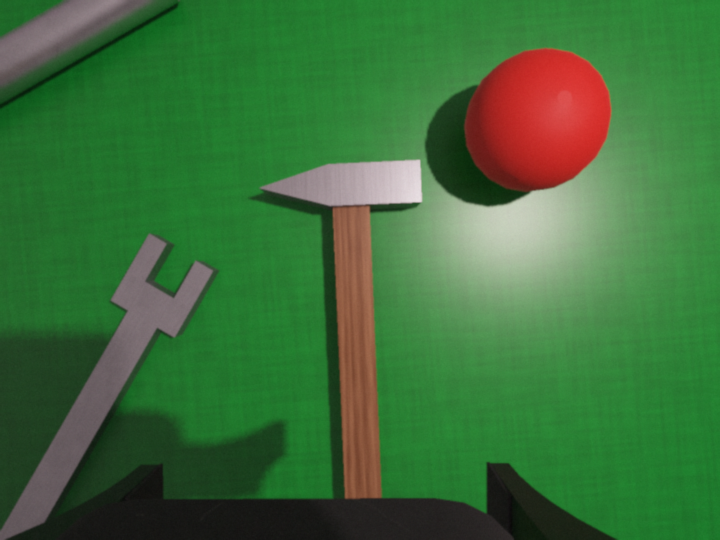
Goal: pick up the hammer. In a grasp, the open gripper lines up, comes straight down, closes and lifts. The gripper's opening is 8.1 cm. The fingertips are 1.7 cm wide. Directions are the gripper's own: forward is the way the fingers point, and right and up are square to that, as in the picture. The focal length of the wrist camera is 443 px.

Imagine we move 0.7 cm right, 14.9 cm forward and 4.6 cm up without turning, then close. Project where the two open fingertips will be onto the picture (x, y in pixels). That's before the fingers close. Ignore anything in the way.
(289, 285) and (427, 284)

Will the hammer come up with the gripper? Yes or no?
Yes
